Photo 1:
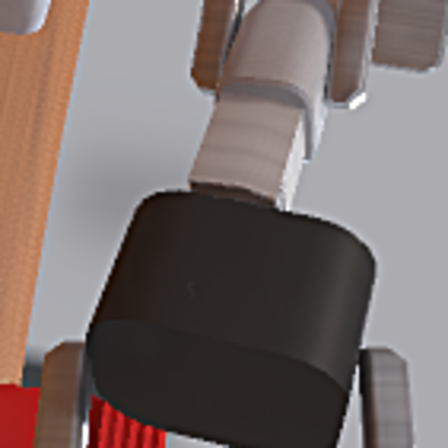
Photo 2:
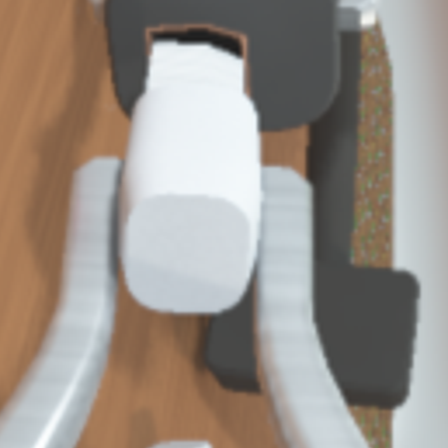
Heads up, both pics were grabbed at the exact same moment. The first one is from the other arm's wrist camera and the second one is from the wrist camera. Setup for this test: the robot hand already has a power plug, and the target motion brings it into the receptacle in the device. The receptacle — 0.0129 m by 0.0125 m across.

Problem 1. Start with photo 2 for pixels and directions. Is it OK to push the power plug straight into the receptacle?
Not yet. Twist the power plug 7 degrees counterclockwise, as seen from its back end. Then guide it straight in.
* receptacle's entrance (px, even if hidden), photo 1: [227, 246]
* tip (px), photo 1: [235, 215]
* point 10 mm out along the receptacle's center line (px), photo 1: [245, 189]
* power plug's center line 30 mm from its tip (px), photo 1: [283, 67]
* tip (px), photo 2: [196, 86]
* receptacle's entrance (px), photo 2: [198, 70]
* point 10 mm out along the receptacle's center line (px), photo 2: [197, 102]
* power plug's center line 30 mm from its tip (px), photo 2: [190, 205]
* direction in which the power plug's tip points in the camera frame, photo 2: [0.00, -0.41, 0.91]
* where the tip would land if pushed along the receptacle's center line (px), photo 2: [197, 69]
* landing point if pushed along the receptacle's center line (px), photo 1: [225, 246]
